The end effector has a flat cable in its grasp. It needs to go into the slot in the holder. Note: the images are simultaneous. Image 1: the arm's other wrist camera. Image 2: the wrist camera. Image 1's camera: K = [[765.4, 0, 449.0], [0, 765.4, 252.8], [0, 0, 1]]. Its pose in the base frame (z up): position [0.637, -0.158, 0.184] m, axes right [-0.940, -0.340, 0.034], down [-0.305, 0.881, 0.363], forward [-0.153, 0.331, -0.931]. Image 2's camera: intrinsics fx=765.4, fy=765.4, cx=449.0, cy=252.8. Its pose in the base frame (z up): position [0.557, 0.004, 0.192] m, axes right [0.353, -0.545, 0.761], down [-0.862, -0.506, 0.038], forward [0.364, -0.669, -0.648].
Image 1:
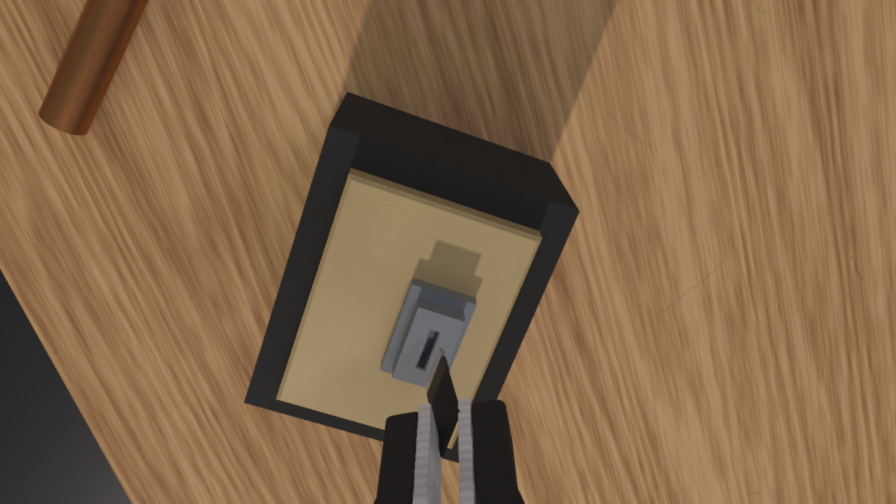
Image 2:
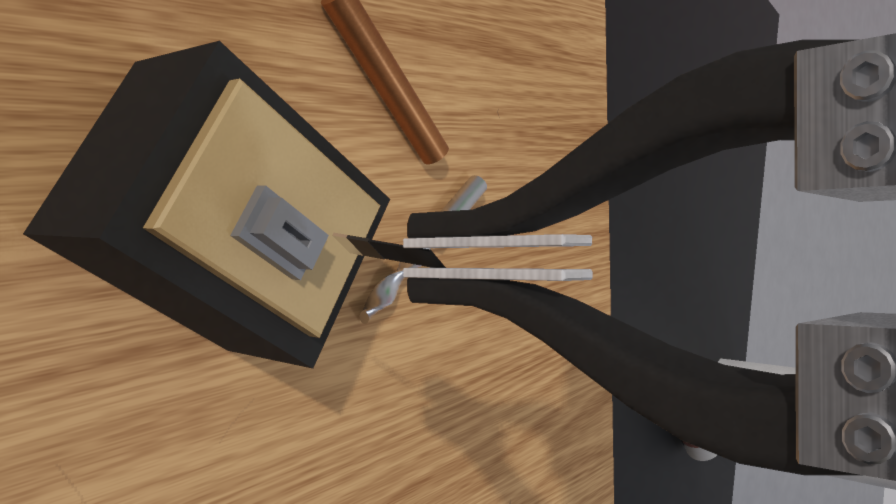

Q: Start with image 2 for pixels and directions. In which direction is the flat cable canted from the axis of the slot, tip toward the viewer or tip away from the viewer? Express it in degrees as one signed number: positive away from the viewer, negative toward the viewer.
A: -7
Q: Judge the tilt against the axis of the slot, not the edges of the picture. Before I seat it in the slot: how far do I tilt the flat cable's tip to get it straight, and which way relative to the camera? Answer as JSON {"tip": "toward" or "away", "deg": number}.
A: {"tip": "away", "deg": 7}
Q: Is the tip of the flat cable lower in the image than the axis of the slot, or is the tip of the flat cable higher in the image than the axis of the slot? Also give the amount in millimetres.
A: Lower, 2 mm
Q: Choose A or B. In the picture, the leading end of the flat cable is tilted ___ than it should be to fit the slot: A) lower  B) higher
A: B
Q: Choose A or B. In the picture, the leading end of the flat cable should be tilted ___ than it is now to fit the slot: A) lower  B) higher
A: A
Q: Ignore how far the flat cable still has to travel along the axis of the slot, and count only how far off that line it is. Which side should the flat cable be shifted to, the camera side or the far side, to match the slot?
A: The camera side, 3 mm.
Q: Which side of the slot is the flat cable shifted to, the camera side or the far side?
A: The far side, 3 mm.
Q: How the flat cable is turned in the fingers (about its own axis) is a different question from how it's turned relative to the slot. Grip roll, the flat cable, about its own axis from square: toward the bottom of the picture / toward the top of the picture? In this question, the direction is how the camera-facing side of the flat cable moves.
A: Up
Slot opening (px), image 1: (427, 350)
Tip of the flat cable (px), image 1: (434, 366)
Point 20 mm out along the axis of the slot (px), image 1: (428, 407)
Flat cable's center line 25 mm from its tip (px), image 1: (449, 431)
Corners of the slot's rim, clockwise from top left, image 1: (431, 330), (439, 333), (424, 369), (416, 366)
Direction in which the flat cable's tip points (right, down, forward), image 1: [-0.11, -0.23, 0.97]
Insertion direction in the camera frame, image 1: [-0.03, -0.36, 0.93]
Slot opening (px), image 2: (297, 234)
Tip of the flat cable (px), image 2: (342, 243)
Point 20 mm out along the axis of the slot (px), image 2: (357, 236)
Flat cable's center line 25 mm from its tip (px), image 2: (434, 259)
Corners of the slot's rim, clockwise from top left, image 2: (286, 221), (311, 240), (308, 246), (283, 227)
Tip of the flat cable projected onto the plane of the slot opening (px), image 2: (307, 241)
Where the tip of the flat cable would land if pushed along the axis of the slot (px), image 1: (433, 335)
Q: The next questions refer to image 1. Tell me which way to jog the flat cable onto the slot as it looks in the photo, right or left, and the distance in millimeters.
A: Left, 1 millimeter
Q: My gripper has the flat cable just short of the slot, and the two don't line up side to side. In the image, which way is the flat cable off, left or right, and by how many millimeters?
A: Right, 1 mm
